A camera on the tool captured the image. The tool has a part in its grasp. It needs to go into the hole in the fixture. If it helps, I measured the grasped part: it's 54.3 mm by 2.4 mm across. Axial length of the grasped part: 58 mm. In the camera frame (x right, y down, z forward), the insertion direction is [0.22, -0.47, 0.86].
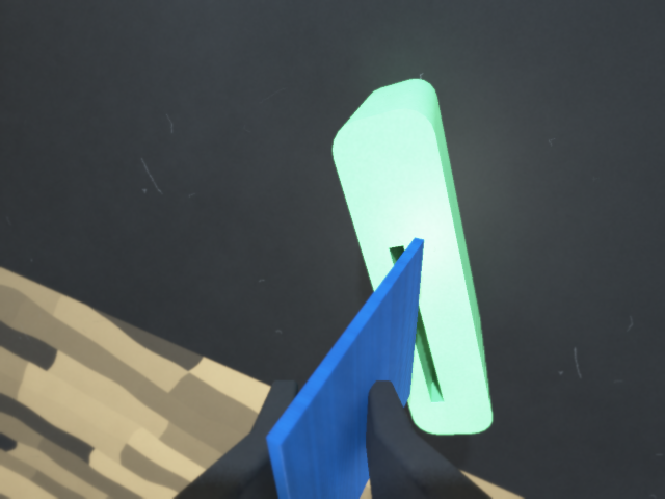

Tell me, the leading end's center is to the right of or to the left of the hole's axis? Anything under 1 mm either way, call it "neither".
left

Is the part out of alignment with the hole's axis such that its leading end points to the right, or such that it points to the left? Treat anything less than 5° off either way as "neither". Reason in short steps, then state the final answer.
Leading end at (412, 325)
30 mm back along its center line: (362, 411)
If it were straight, that would be at (404, 415)
The difference has a component of 42.3 px to the left
At about 4.82 px/mm, that's 42.3 / 4.82 = 8.8 mm
Its back end leans asin(8.8 / 30) = 17° that way, so its leading end points to the right
Answer: right

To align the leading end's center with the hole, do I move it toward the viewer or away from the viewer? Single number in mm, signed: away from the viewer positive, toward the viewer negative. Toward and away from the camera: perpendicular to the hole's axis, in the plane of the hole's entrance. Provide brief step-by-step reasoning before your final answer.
Leading end at (412, 325), hole at (418, 331)
Gap along the axis ≈ 7.4 mm
Pushed straight in, it lands at (414, 308)
Its miss has a component of 22.4 px toward the viewer
Scale that way ≈ 2.85 px/mm
Offset = 22.4 / 2.85 = 7.9 mm
Answer: 7.9

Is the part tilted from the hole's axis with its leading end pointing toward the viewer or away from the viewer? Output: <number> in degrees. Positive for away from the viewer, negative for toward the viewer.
-5

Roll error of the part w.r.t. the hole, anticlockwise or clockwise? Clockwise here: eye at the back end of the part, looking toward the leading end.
clockwise
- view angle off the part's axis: 46°
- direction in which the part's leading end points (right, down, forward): [0.49, -0.49, 0.72]
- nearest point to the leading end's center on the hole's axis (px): (417, 349)
